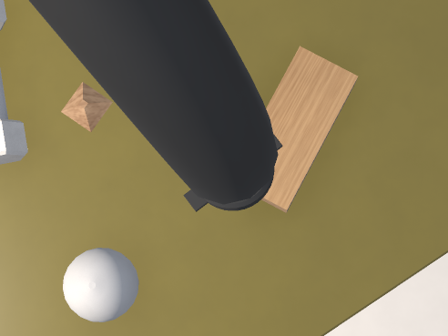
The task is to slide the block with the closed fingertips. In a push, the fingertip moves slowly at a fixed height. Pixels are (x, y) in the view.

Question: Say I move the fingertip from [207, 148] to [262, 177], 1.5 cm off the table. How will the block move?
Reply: It slides, and turns counterclockwise by about 20° (seen from above).
